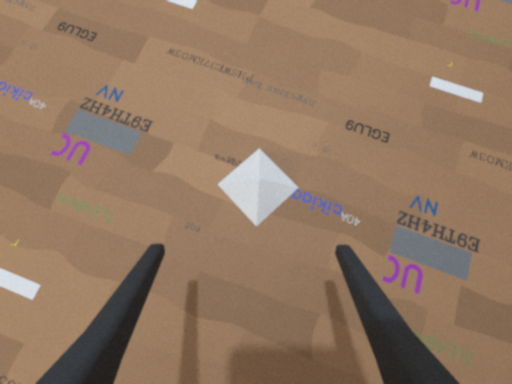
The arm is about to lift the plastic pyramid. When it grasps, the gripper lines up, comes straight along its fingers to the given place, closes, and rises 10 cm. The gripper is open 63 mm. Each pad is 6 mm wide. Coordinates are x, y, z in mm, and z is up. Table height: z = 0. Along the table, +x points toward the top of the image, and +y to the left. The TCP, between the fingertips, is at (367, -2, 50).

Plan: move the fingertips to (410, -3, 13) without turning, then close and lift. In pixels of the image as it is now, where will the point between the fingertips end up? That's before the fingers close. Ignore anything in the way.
(254, 169)

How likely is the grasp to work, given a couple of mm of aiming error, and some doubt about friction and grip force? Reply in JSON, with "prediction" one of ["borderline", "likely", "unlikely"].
{"prediction": "unlikely"}
